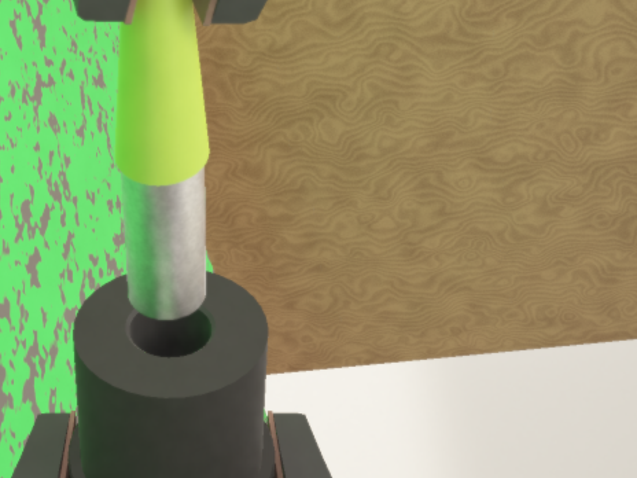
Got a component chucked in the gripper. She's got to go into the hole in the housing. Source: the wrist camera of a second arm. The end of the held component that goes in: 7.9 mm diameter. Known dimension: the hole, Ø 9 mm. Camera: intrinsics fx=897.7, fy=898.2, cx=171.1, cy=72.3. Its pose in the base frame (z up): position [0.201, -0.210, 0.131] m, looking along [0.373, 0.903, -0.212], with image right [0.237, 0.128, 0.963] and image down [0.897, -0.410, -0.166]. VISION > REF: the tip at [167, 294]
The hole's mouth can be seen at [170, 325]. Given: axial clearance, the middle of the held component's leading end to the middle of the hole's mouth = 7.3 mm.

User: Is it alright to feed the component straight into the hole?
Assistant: No. Move the component 4.0 mm further from the camera. Then slide it straight in.

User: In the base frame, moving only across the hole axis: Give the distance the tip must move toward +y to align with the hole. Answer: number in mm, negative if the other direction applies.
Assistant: 4.0

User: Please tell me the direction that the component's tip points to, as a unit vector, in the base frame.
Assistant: [0.98, 0.04, -0.22]

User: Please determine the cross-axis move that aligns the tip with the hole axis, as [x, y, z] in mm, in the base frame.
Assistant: [0.0, 4.0, -0.2]
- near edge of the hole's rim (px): [170, 354]
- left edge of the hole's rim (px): [129, 326]
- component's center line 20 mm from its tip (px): [160, 122]
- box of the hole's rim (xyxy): [129, 299, 211, 354]
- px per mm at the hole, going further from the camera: 6.1
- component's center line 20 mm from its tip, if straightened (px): [165, 119]
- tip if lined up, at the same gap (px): [170, 270]
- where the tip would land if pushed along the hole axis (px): [167, 351]
